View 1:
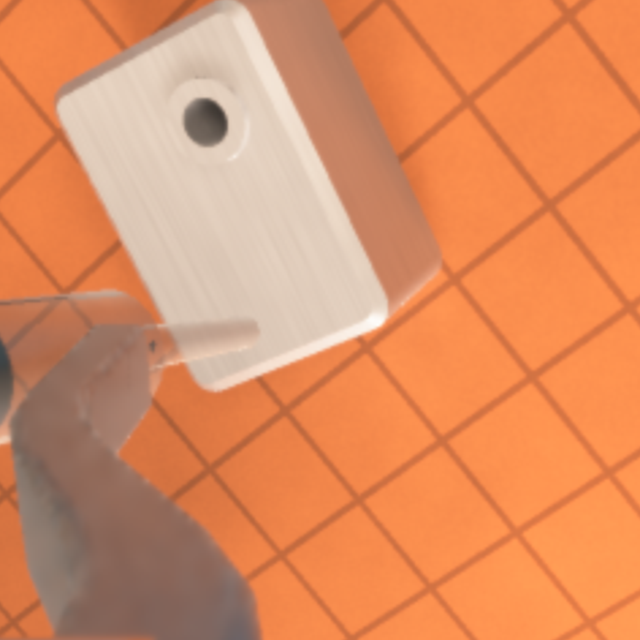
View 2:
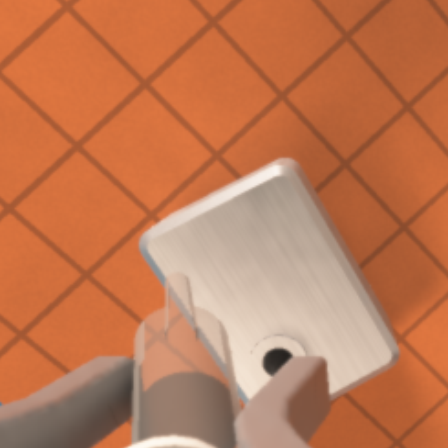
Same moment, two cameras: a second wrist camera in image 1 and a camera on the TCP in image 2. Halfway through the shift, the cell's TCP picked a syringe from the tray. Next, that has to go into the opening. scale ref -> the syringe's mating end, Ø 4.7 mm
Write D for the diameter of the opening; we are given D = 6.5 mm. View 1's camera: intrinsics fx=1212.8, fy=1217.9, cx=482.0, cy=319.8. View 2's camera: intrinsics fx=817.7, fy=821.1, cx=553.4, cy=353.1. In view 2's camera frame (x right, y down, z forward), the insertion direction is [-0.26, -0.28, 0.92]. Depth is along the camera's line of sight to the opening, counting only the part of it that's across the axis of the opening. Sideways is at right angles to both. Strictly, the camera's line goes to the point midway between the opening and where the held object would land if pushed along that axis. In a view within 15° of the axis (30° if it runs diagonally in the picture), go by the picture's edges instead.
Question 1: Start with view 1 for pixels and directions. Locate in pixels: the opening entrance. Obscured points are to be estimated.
[205, 122]
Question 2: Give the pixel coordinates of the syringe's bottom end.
[246, 331]
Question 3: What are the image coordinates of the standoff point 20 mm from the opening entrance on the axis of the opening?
[124, 149]
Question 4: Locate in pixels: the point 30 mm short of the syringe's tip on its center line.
[67, 360]
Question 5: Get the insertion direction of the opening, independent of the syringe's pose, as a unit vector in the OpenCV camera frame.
[0.26, -0.30, 0.92]
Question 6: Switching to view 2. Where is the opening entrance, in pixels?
[278, 363]
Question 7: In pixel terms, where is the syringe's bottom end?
[177, 282]
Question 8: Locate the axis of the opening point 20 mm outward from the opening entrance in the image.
[273, 394]
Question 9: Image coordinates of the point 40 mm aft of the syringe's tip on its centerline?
[186, 399]
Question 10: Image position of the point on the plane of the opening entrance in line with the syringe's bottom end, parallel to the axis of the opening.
[194, 262]
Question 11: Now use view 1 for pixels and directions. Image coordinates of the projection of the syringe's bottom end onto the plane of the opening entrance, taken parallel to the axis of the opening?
[309, 287]
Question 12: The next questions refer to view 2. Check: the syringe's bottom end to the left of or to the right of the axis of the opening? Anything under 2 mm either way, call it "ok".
left
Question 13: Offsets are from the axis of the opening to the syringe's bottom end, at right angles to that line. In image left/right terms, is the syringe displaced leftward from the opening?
Yes
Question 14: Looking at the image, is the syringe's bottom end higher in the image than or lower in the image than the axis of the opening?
higher
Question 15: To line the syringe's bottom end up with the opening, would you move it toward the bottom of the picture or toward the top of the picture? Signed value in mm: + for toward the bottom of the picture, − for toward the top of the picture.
+21.3
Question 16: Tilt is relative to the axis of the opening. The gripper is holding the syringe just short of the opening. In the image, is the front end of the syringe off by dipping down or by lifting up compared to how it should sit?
up
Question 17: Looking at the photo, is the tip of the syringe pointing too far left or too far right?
It's pointing too far left.
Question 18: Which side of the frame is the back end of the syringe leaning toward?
Right
